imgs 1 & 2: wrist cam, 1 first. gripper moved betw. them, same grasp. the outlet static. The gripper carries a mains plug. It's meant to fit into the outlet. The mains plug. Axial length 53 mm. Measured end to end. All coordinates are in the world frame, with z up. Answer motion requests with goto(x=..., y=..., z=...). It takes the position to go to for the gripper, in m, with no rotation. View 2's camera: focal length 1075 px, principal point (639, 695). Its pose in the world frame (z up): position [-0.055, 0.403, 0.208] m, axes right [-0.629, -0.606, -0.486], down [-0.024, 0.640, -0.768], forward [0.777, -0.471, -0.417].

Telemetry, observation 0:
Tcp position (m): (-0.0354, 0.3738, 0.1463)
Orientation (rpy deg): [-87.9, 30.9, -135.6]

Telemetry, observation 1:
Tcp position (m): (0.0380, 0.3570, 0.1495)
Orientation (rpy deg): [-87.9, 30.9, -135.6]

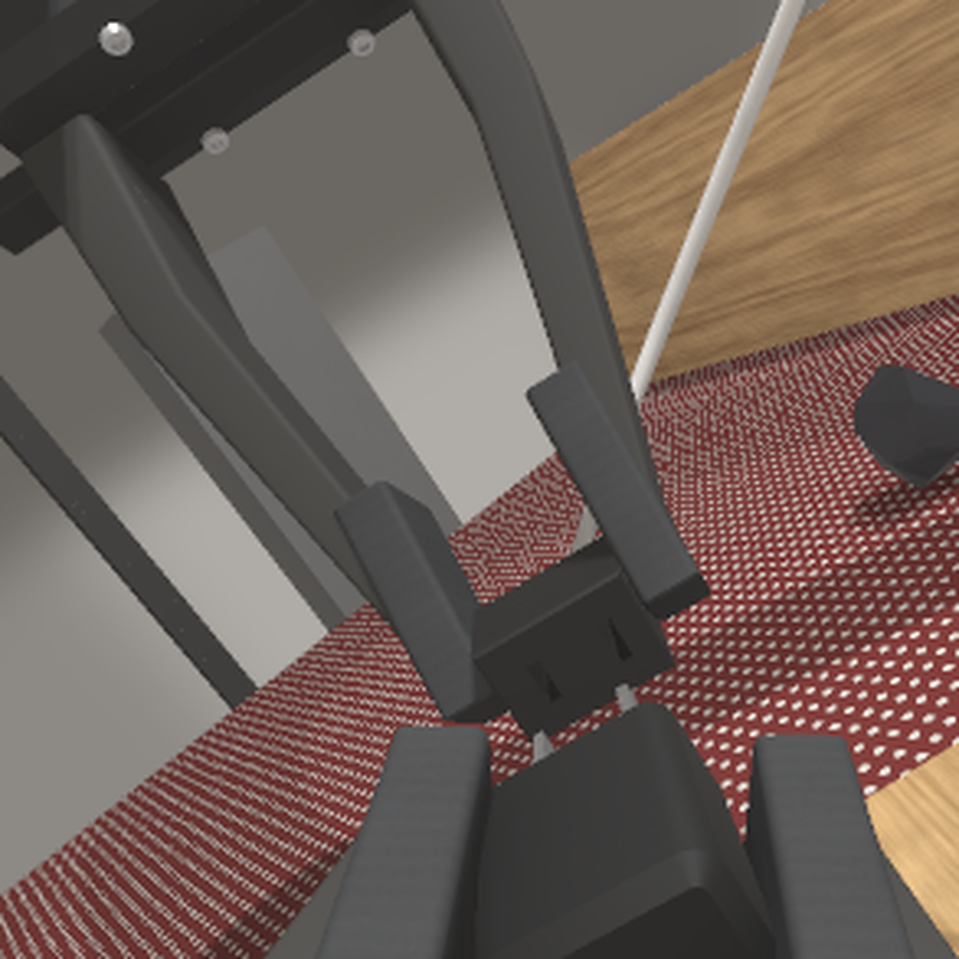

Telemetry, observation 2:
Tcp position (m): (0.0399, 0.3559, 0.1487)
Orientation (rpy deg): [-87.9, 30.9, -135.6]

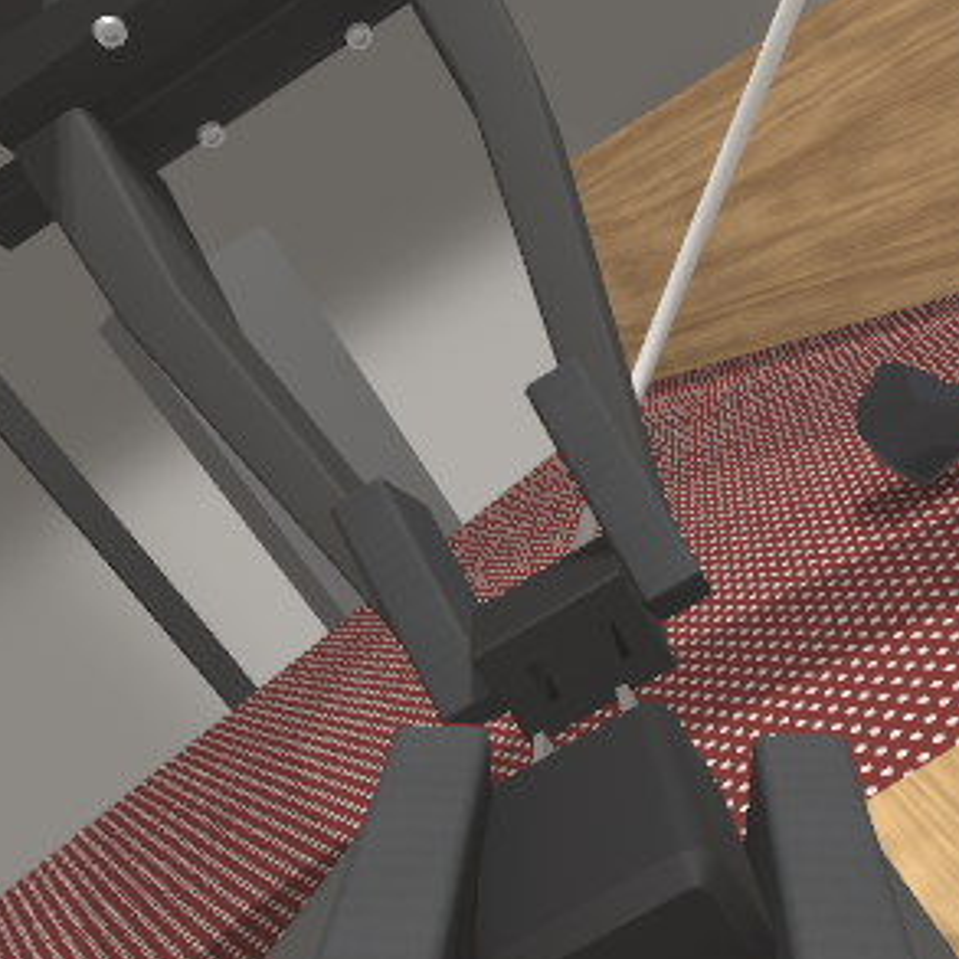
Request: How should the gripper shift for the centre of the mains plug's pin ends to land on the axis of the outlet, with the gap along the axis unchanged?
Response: goto(x=0.0399, y=0.3559, z=0.1487)

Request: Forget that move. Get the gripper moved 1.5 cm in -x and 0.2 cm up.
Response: goto(x=0.0249, y=0.3559, z=0.1507)
